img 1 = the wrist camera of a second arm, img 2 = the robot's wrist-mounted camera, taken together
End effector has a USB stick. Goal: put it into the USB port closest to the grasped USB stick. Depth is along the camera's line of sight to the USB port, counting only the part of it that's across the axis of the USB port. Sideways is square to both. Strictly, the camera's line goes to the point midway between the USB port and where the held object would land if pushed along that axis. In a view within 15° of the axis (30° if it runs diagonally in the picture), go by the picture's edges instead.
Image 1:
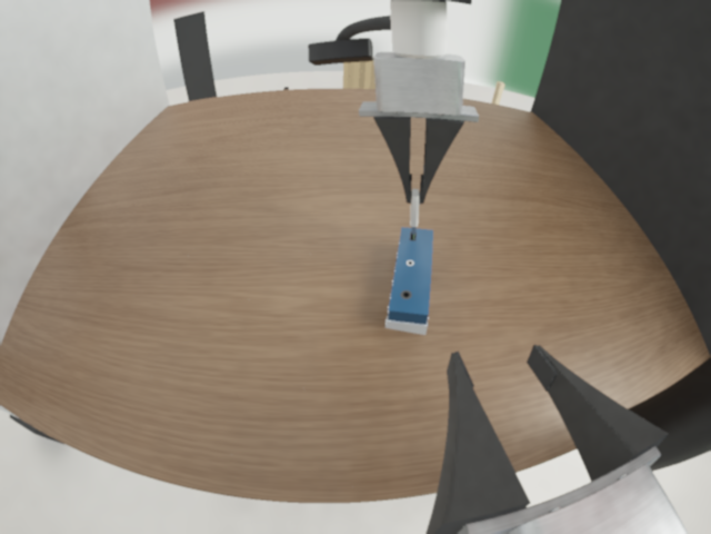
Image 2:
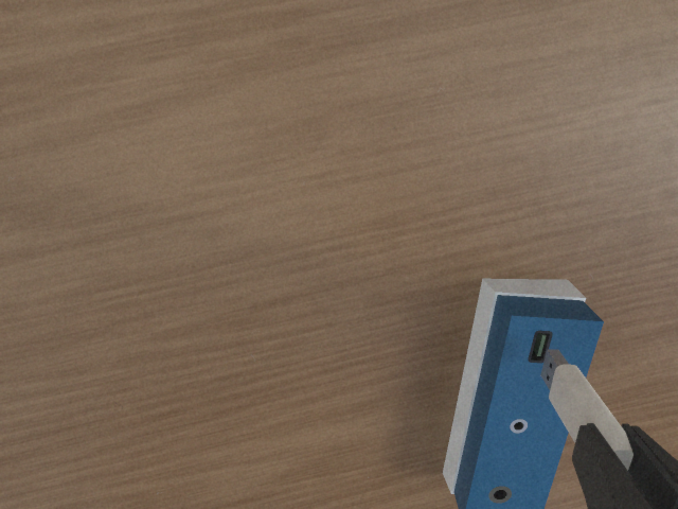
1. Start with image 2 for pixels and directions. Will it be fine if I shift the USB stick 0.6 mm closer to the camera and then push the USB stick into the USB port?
No. Roll the USB stick 3° clockwise, as seen from its tail end. Then make that move, and push it straight in.
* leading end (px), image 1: [413, 230]
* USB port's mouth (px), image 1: [413, 236]
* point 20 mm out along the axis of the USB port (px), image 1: [414, 222]
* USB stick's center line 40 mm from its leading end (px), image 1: [415, 200]
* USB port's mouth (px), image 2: [540, 346]
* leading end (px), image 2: [549, 362]
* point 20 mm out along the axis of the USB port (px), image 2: [561, 378]
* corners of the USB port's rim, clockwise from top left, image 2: [537, 332], [550, 333], [542, 360], [530, 360]
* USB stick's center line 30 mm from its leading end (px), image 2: [586, 418]
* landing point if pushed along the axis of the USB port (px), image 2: [539, 348]
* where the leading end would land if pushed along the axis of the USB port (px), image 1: [413, 236]
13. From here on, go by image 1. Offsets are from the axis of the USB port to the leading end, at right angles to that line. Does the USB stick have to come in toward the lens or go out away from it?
out
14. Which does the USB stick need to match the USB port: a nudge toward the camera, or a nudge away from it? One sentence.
It needs a nudge away from the camera.
